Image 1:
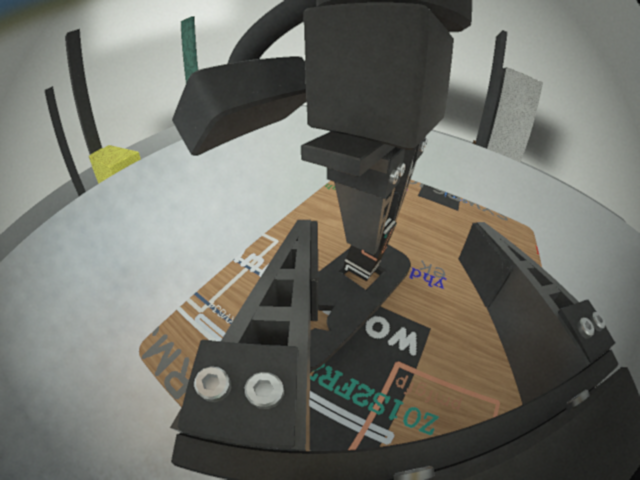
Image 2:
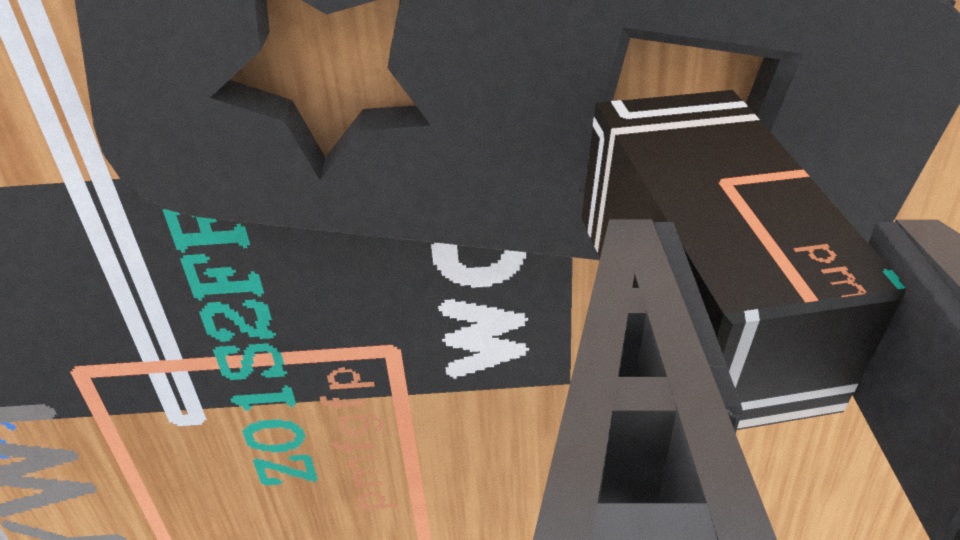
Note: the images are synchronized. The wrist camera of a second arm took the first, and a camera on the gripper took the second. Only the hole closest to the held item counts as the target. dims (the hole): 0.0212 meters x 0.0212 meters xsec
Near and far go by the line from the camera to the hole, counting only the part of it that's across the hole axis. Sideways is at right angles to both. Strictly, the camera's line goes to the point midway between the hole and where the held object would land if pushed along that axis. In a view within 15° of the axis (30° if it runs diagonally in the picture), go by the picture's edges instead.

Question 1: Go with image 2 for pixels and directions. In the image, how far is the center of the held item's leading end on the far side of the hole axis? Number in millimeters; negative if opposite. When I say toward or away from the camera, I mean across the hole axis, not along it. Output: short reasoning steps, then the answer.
Image 2: tip at (651, 154), hole at (685, 126)
Image 1: tip at (360, 268), hole at (363, 270)
Let g be the gap along the axis, d the offset away from image 2's camera, and s the offset to the right in image 2
s ≈ -5.5 mm
In image 2 it looks 1.1 mm out along the axis: 0.52 g + 0.86 d + 0.04 s = 1.1
In image 1 it looks -2.3 mm across the axis (right is positive): 0.98 d - 0.21 s = -2.3
Solving: g = 8.4 mm, d = -3.5 mm
So: -3.5
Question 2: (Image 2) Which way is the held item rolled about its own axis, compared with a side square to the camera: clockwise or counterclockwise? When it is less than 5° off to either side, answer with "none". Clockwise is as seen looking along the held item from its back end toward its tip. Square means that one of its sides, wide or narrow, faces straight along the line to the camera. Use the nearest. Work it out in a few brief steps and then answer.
Across its tip, its midline runs from (591, 160) to (710, 147)
Square to the camera, that would run from (598, 188) to (707, 117)
So it's rolled about 35° clockwise
So: clockwise
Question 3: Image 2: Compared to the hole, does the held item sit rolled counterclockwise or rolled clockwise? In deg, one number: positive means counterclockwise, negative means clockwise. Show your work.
Across its tip, its midline runs from (591, 160) to (710, 147)
Matched to the hole, that would run from (593, 152) to (707, 155)
So it's rolled about 9° counterclockwise
So: 9
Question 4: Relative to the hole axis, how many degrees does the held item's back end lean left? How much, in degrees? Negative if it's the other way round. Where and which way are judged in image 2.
-5
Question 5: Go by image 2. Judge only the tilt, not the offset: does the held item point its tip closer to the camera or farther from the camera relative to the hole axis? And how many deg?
9° closer
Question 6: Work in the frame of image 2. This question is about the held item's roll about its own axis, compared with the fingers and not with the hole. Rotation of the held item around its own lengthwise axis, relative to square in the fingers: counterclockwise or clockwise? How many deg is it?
1° clockwise
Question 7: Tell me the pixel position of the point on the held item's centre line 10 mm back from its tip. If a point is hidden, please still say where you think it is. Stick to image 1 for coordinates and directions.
(364, 257)
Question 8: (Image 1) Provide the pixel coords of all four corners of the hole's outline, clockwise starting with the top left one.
(342, 271), (360, 255), (383, 270), (366, 287)
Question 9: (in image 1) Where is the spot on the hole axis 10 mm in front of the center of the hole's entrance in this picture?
(365, 261)
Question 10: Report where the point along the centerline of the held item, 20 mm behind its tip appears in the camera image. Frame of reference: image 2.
(715, 251)
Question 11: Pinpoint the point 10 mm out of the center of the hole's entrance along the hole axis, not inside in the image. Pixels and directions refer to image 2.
(704, 160)
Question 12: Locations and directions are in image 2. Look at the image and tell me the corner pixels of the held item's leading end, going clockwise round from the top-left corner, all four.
(598, 104), (724, 92), (698, 197), (585, 211)
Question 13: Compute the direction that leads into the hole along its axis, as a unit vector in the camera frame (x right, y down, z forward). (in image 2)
[-0.04, -0.60, 0.80]
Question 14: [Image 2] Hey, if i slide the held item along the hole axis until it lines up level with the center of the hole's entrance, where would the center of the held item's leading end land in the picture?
(639, 125)
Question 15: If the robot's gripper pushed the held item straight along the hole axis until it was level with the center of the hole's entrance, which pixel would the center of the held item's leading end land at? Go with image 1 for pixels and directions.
(358, 276)
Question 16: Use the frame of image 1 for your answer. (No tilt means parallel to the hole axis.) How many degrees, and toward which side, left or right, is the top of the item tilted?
8 degrees, right
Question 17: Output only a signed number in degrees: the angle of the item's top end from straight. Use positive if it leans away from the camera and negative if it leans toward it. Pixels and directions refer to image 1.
7
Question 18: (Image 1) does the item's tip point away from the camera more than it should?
no
